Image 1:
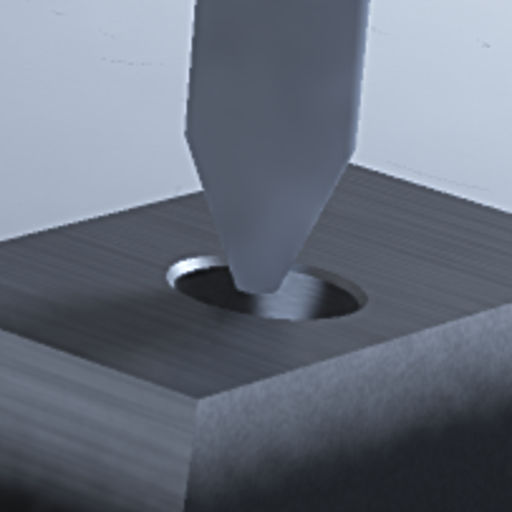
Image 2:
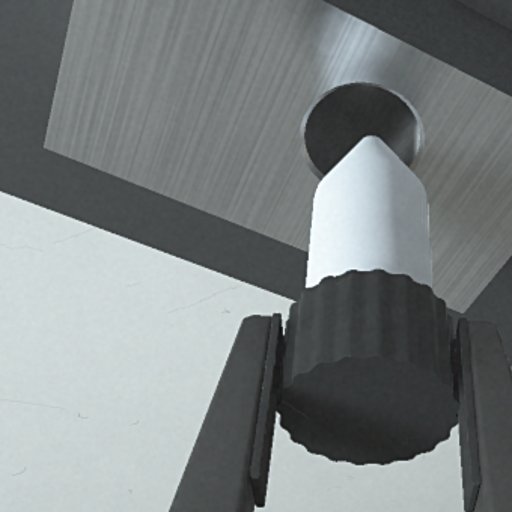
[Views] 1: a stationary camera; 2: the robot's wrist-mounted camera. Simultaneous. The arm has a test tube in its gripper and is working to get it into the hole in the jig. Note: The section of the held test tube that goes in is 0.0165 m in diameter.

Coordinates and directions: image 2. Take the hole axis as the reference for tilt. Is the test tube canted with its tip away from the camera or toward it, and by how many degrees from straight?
Tip toward the camera, 2°

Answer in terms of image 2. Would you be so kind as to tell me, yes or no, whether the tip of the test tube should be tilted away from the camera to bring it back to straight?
Yes

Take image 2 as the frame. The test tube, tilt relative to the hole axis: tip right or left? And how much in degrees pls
Left, 1°

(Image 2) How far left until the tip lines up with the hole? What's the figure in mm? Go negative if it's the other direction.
1.5

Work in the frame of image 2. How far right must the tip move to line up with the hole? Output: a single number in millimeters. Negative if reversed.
-1.5

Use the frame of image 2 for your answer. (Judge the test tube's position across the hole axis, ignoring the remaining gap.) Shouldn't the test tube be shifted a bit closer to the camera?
Yes

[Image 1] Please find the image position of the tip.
(257, 287)

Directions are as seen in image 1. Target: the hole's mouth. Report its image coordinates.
(267, 287)

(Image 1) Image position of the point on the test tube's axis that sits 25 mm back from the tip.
(279, 37)

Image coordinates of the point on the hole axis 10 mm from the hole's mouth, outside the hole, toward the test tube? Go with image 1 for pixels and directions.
(280, 188)

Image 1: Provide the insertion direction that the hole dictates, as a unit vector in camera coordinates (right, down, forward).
[-0.11, 0.92, 0.38]

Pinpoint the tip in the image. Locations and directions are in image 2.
(371, 147)

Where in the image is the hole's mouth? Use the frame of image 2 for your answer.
(361, 142)

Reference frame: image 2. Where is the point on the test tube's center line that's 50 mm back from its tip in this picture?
(368, 398)

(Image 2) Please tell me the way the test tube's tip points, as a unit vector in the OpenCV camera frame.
[0.02, -0.76, 0.65]

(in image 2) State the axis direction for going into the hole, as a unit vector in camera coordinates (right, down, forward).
[0.03, -0.73, 0.68]

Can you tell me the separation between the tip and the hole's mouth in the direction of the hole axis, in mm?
0.2 mm

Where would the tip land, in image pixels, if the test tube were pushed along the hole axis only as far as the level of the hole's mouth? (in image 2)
(371, 146)

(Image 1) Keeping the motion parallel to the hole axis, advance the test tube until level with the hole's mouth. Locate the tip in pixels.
(256, 289)

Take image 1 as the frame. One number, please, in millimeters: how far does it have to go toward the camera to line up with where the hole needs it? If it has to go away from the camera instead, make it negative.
-1.4 mm

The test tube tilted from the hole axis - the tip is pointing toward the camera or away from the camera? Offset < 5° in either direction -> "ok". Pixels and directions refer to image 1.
ok
